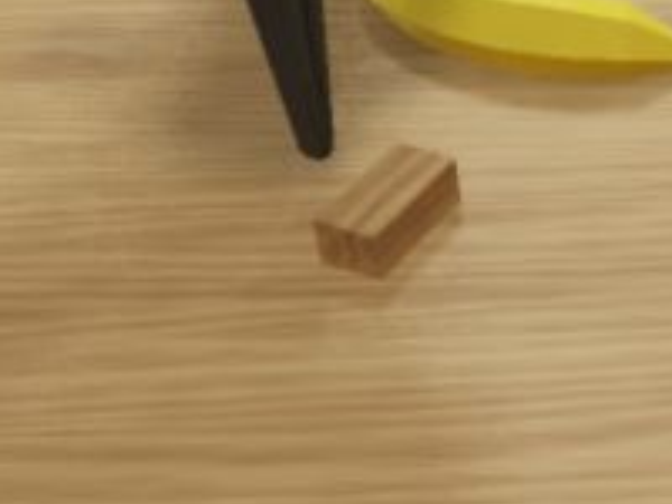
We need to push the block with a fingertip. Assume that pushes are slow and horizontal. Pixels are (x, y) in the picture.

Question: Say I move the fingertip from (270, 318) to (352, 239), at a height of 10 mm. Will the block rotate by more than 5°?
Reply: No
